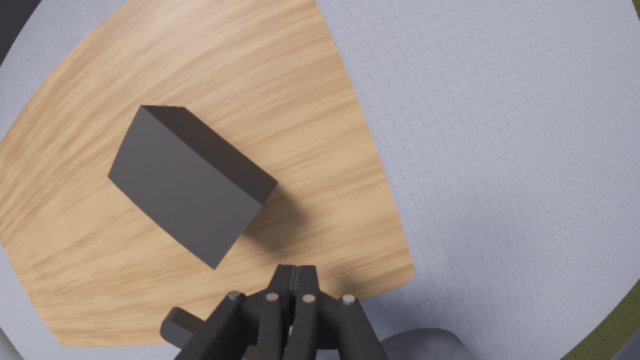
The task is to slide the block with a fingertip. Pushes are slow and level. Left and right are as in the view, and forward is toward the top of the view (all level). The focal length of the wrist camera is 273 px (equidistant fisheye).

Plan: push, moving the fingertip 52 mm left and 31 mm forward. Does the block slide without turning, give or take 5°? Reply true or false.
false

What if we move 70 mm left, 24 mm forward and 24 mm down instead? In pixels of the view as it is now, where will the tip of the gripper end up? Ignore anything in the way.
(182, 219)
